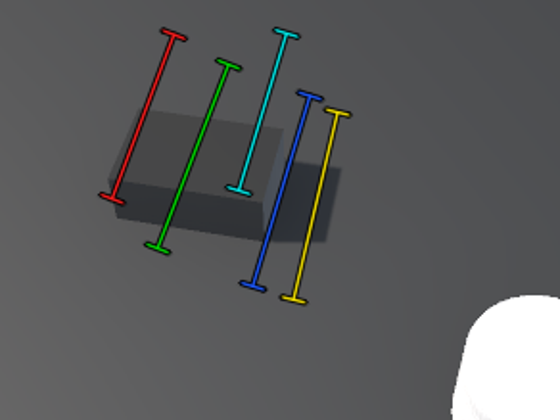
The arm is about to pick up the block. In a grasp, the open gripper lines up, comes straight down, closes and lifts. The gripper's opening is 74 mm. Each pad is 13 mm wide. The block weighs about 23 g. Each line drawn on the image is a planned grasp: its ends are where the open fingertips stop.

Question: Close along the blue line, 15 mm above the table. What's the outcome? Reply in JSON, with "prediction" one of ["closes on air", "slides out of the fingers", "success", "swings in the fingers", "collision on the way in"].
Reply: {"prediction": "success"}
